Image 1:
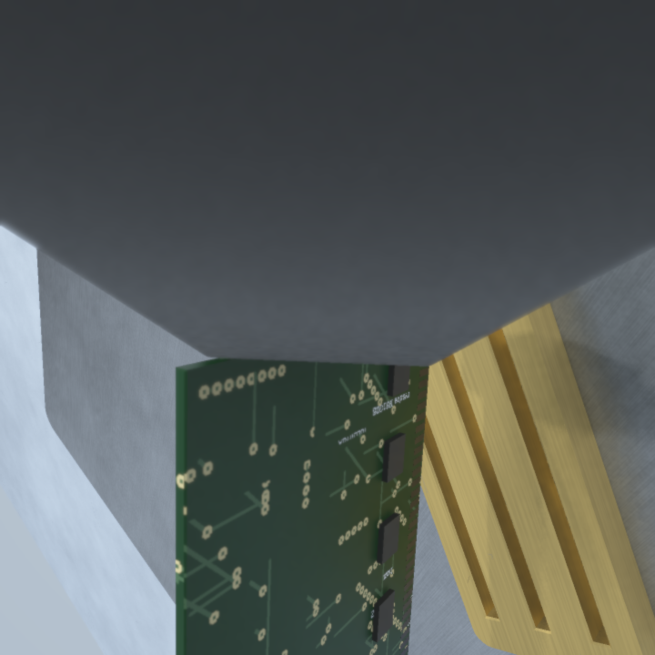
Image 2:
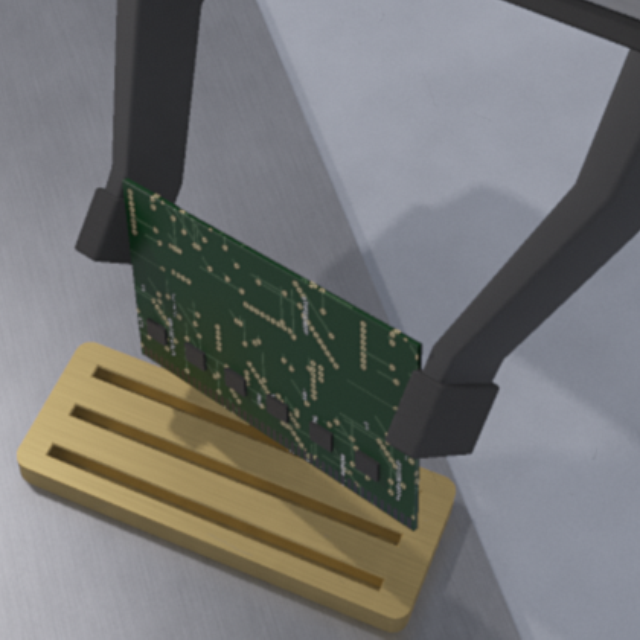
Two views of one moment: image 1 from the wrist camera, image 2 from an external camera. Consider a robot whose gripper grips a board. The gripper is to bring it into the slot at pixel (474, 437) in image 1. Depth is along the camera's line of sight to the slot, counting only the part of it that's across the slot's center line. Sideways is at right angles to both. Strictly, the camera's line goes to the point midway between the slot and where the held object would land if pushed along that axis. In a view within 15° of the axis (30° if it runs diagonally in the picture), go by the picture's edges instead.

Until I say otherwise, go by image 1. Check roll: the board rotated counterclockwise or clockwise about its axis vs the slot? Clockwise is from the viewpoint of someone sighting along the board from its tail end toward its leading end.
clockwise

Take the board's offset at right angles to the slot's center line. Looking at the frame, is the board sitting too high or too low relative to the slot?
Too low

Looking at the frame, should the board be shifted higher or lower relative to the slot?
Higher

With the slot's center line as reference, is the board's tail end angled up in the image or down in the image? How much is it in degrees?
0°

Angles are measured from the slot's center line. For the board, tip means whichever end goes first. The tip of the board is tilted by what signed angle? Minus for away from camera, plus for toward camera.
-17°

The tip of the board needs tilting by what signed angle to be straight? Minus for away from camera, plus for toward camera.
+17°
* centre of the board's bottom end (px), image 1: (411, 556)
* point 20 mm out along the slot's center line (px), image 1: (419, 482)
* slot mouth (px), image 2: (231, 472)
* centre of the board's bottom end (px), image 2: (270, 435)
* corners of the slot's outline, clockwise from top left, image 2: (77, 404), (400, 532), (395, 544), (71, 415)
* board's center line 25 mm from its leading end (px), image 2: (266, 359)
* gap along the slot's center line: 28.1 mm
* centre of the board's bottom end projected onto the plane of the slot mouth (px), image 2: (269, 488)
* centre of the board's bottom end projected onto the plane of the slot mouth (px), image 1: (488, 482)
